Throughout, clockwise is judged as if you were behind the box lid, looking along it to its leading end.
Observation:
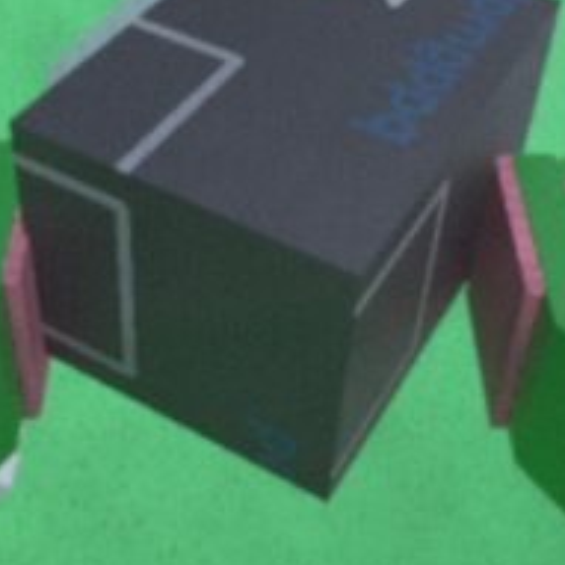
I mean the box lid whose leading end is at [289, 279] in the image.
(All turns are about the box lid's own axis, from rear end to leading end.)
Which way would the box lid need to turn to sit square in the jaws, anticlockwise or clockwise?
Anticlockwise

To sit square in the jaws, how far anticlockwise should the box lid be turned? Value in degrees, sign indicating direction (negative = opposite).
30

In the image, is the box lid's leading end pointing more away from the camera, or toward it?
Away
